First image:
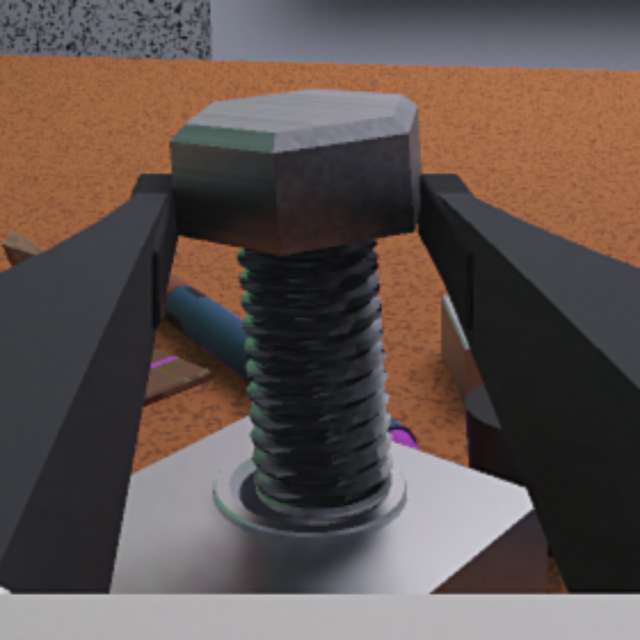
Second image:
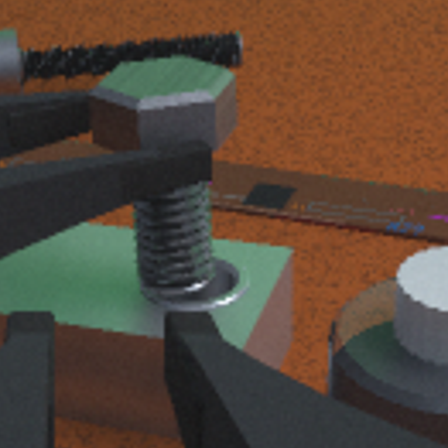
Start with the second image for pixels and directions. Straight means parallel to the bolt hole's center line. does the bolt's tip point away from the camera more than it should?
no
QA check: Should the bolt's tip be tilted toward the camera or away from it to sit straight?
The tip should be tilted 2.8° away from the camera.
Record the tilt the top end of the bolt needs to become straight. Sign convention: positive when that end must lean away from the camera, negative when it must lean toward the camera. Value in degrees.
-2.8°
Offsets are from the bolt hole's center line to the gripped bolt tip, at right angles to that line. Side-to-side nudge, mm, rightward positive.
4.7 mm
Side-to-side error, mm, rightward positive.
-4.7 mm
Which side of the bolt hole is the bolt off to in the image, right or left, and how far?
Left, 4.7 mm
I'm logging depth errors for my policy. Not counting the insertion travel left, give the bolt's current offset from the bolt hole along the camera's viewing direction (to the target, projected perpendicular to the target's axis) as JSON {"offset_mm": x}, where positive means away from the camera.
{"offset_mm": -4.0}
